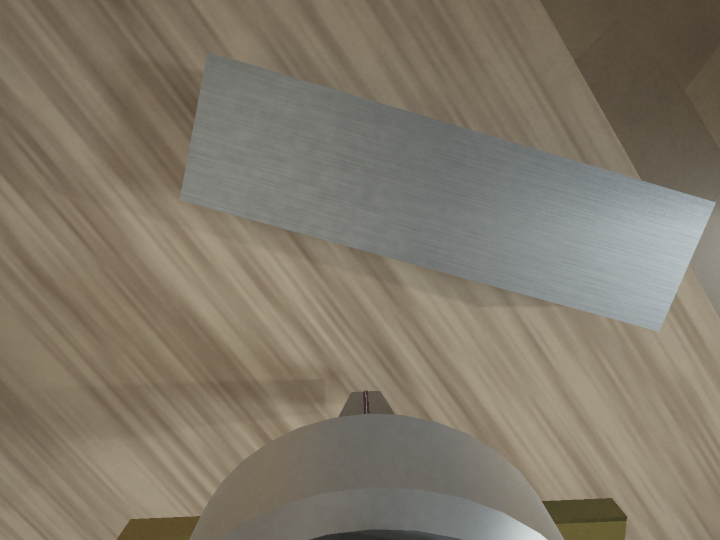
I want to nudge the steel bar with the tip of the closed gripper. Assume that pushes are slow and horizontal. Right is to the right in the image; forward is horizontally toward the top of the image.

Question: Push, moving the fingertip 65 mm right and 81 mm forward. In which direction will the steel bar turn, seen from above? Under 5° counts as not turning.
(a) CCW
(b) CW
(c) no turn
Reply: a

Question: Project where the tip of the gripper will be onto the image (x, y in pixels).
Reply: (574, 171)
